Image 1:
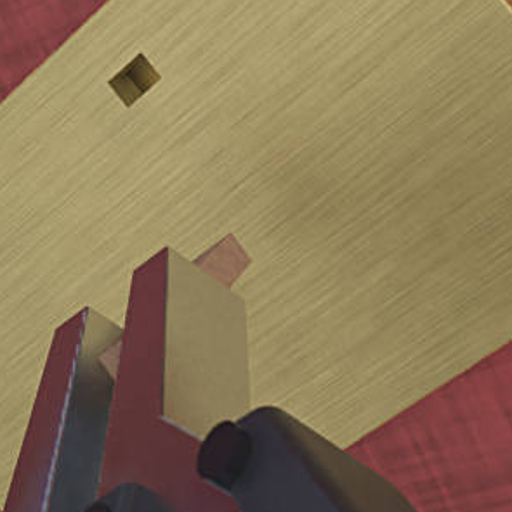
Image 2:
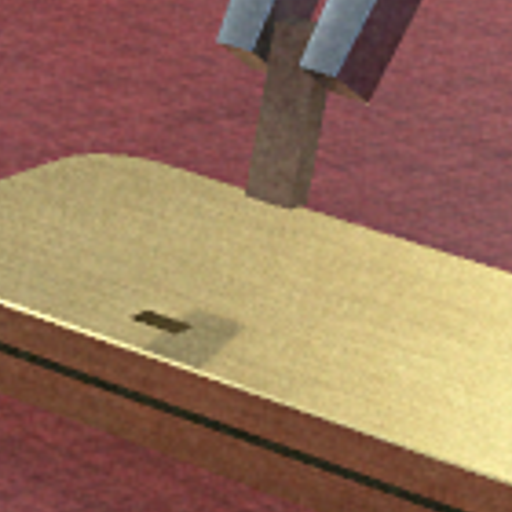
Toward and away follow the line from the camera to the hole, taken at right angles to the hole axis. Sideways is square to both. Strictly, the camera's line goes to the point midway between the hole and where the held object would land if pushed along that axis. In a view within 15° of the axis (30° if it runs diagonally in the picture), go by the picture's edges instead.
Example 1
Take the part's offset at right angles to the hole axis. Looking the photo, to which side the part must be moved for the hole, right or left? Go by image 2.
Left
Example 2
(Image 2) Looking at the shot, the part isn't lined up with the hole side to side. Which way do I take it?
Left
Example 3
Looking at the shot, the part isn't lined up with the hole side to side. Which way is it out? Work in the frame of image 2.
Right
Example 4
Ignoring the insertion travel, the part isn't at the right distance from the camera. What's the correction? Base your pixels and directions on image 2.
Bring it closer to the camera.
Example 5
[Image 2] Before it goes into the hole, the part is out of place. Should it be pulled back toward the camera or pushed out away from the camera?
Pulled back
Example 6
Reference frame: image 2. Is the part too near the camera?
No
